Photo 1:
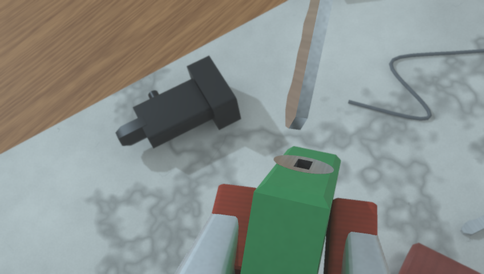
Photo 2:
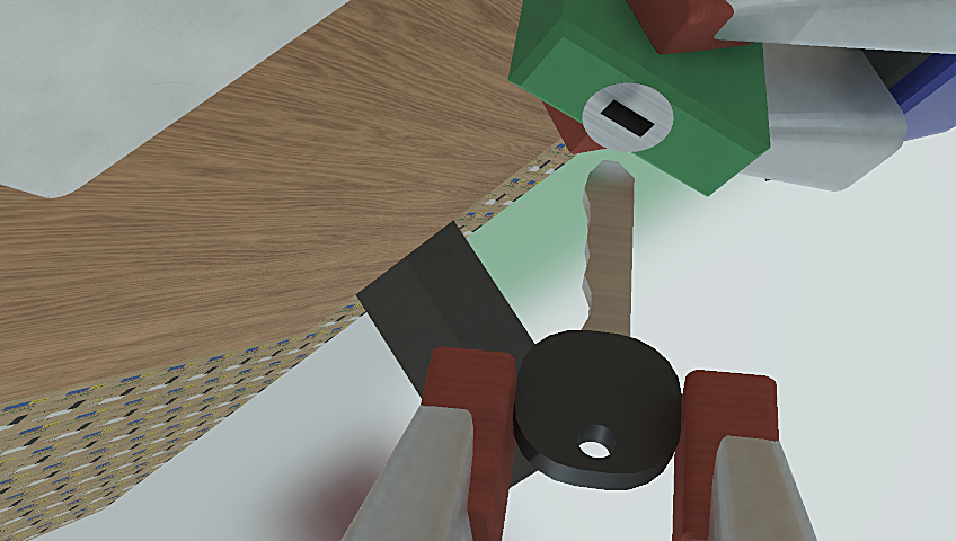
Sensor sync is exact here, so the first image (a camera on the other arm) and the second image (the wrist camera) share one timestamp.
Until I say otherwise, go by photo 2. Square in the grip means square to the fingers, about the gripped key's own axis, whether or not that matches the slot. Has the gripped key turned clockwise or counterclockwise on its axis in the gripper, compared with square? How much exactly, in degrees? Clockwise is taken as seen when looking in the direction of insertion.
Clockwise, 6°

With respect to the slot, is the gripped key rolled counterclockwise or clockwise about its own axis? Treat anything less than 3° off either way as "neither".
Counterclockwise

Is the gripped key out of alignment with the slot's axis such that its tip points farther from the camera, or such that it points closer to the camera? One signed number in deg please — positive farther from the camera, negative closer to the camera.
1

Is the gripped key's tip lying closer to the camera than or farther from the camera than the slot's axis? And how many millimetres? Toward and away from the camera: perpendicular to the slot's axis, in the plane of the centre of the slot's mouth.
Farther, 2.9 mm

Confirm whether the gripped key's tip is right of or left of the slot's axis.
Left

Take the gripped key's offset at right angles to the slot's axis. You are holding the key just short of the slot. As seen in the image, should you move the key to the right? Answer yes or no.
Yes

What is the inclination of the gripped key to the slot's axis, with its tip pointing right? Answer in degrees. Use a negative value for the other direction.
-1

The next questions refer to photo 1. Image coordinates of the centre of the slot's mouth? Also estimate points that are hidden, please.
[303, 164]

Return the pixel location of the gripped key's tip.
[292, 128]

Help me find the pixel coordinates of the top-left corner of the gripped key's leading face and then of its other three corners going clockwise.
[285, 126], [296, 127], [300, 130], [288, 128]

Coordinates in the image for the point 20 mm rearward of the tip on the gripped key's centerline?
[313, 30]

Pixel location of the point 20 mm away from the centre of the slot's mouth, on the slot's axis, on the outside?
[321, 68]

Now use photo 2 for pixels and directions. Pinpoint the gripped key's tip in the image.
[609, 167]

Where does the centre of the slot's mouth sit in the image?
[627, 118]

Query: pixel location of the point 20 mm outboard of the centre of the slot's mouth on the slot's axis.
[620, 222]

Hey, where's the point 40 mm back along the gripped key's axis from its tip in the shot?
[596, 413]

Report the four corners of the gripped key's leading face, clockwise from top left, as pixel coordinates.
[603, 159], [617, 161], [615, 175], [600, 173]

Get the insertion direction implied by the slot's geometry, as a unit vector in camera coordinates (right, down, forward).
[0.14, -0.76, 0.63]

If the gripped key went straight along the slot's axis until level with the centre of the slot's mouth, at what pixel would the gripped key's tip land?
[611, 133]

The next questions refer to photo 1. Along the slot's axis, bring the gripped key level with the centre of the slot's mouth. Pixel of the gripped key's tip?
[287, 160]
